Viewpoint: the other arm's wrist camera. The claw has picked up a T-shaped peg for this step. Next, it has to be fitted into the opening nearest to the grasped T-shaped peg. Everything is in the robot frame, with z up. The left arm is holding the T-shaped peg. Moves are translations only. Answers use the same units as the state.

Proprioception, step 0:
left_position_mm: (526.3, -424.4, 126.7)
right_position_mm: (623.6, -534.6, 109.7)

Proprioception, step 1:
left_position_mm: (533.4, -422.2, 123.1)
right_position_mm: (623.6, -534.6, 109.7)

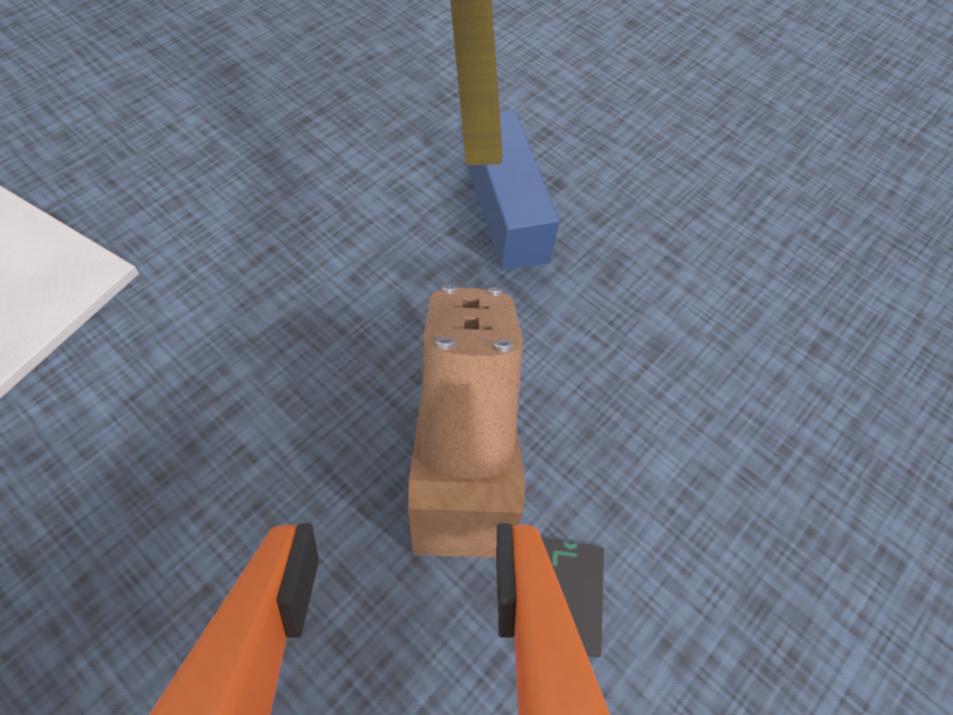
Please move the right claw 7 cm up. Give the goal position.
(623.6, -534.6, 179.7)
